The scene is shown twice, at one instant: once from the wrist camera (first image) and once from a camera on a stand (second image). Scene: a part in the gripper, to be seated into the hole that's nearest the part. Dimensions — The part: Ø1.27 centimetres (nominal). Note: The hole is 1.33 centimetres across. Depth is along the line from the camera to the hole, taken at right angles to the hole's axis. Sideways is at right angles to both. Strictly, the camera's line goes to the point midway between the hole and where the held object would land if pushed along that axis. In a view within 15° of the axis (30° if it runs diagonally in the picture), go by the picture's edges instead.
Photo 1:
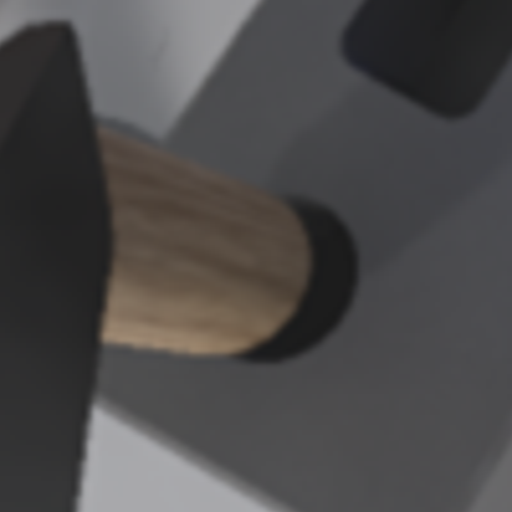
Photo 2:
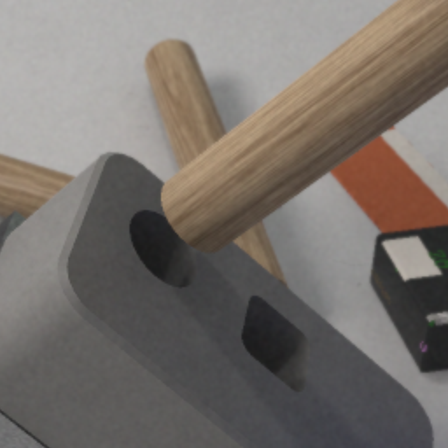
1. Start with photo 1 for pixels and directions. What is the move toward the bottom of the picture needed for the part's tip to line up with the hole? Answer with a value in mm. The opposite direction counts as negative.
0

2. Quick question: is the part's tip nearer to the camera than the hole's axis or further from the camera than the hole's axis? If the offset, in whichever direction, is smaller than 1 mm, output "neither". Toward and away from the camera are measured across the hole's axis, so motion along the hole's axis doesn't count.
further

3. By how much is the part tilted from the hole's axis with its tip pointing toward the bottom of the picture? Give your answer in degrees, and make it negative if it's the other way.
-1

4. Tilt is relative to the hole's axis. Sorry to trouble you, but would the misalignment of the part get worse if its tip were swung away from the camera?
Yes

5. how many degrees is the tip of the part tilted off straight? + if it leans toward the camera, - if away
-3°
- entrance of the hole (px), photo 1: [273, 277]
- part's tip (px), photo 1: [223, 268]
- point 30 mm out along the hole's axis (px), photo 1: [126, 230]
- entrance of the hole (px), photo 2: [163, 248]
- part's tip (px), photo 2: [194, 214]
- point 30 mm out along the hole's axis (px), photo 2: [307, 136]
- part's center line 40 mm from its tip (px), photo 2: [396, 63]
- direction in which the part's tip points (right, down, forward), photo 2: [-0.61, 0.52, 0.60]
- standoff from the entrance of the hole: 7 mm
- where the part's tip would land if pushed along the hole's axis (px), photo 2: [161, 240]
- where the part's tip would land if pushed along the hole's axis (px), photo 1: [255, 277]
